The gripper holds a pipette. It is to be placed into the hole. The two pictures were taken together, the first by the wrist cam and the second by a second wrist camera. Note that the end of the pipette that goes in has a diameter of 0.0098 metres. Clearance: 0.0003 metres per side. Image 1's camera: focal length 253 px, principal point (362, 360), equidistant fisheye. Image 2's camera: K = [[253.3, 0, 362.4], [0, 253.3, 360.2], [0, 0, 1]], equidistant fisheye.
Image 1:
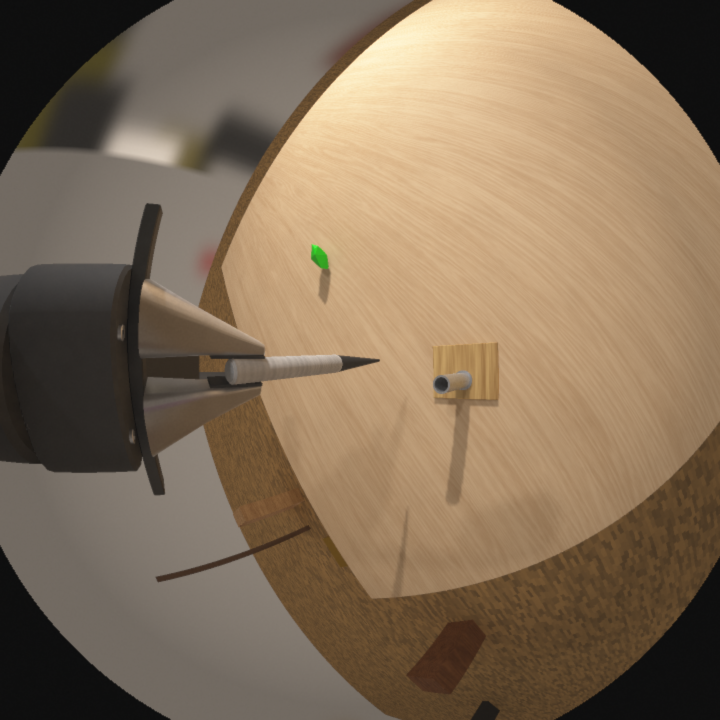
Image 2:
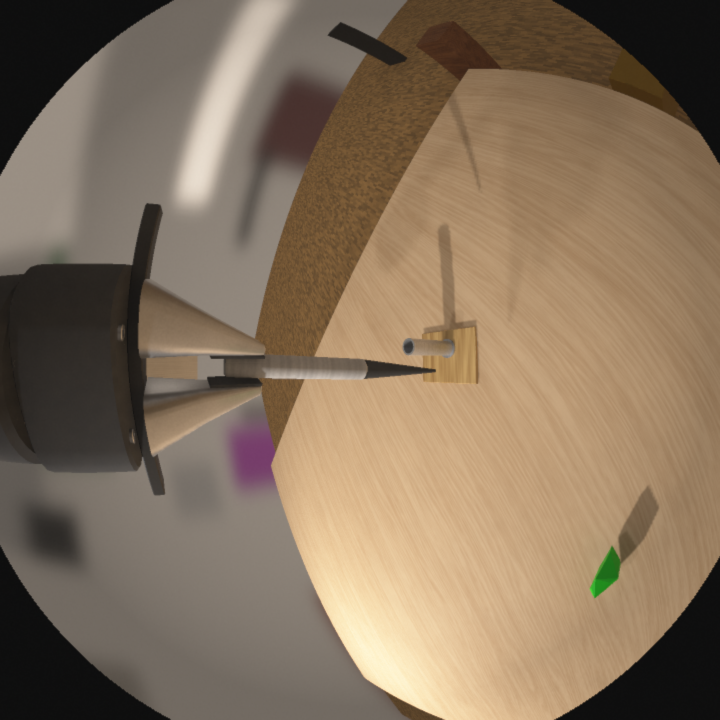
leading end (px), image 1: (378, 360)
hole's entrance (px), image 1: (441, 384)
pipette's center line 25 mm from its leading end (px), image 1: (359, 361)
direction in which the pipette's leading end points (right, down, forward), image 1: [0.55, -0.04, 0.84]
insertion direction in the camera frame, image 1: [0.65, 0.01, 0.76]
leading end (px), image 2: (435, 370)
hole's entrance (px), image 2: (408, 346)
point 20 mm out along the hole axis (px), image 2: (388, 345)
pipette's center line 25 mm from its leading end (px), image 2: (401, 370)
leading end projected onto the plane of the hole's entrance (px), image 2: (452, 369)
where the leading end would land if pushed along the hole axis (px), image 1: (392, 360)

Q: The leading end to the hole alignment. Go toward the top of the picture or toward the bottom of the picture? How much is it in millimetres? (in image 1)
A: down, 20 mm

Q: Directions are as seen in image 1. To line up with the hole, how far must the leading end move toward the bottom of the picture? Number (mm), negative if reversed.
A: 20

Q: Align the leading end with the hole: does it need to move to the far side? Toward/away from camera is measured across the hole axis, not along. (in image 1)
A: no

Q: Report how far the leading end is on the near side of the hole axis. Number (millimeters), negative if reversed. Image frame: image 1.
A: -40

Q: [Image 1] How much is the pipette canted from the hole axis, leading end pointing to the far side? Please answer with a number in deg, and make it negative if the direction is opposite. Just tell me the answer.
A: 7

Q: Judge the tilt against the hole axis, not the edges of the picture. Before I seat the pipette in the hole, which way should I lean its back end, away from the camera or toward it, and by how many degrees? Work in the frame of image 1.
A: Away from the camera, by 7 degrees.
